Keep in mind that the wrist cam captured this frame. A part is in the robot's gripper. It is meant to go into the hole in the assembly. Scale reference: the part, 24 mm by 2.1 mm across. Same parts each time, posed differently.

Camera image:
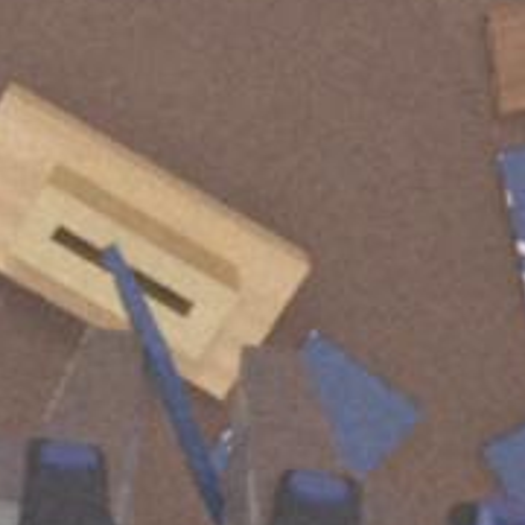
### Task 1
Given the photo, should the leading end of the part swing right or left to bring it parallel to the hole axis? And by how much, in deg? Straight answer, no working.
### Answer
15° right

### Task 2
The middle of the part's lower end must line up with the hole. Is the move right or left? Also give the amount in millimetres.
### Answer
4 mm left

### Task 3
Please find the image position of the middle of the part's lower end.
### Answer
(137, 322)

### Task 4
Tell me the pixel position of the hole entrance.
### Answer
(122, 272)

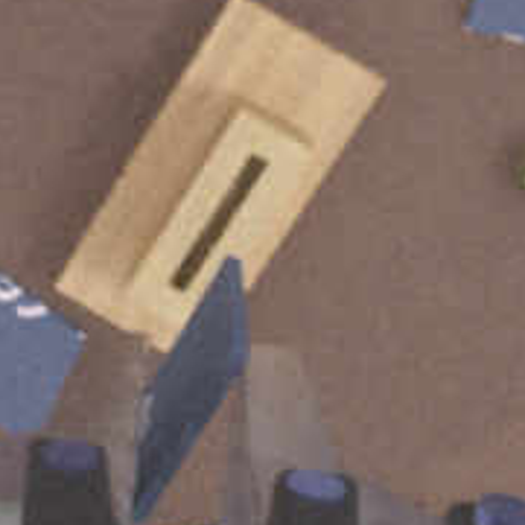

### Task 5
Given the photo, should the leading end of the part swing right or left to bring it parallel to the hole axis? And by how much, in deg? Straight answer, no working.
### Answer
0°

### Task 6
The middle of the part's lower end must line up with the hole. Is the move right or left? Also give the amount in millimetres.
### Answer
4 mm right

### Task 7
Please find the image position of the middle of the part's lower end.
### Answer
(189, 330)

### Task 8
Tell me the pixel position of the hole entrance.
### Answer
(217, 224)

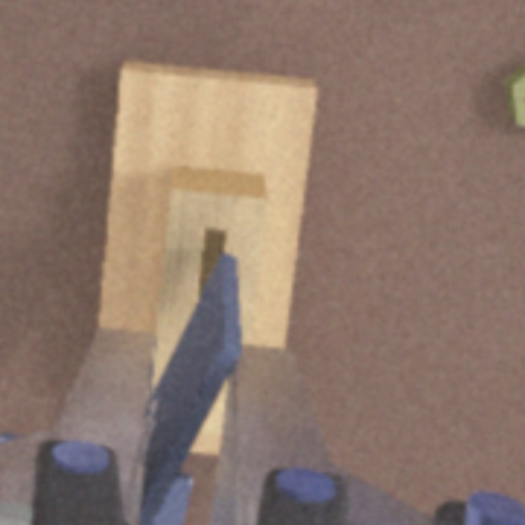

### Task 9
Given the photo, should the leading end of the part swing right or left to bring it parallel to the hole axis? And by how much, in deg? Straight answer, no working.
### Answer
0°

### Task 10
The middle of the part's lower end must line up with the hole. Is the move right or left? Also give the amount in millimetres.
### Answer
2 mm right

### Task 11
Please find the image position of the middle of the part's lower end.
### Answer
(191, 331)

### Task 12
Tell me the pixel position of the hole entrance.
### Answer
(205, 315)

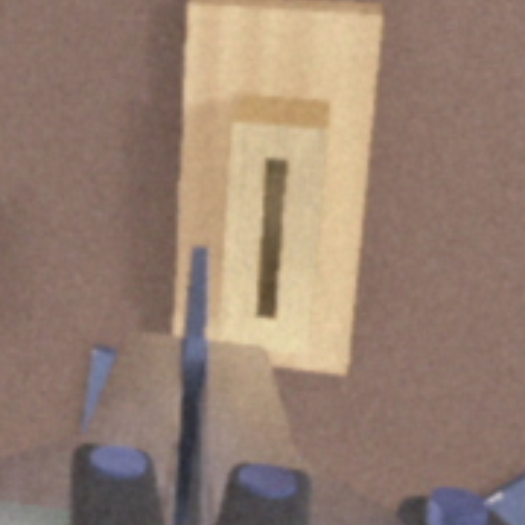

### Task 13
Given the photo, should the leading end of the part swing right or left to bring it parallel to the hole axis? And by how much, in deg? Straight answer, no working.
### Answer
6° right

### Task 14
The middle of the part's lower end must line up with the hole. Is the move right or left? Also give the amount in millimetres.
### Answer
7 mm right

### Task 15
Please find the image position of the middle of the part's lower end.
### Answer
(190, 331)

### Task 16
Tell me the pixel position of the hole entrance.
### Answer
(270, 241)

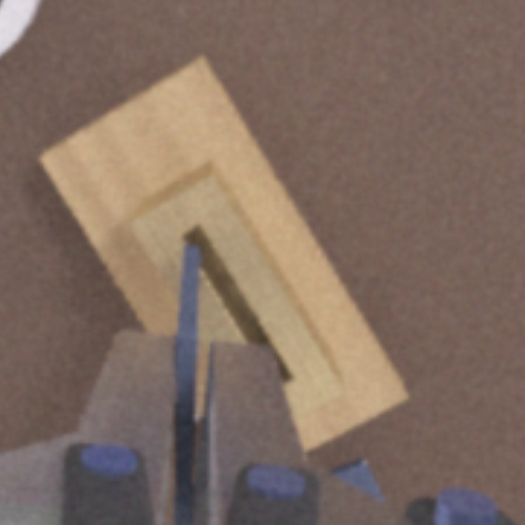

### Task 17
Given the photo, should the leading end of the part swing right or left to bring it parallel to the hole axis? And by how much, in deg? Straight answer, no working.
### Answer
1° right

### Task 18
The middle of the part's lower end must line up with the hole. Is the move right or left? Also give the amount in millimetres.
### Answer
6 mm right

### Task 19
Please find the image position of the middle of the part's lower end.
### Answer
(190, 331)

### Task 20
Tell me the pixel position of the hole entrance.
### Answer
(237, 307)

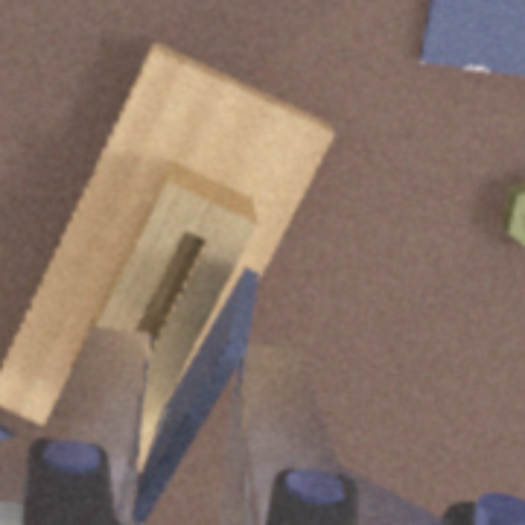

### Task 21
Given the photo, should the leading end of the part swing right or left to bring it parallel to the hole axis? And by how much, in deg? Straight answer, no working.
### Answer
5° left

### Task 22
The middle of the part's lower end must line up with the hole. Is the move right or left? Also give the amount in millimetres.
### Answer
7 mm left

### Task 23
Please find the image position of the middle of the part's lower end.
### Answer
(208, 344)

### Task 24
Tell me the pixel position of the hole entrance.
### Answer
(155, 317)
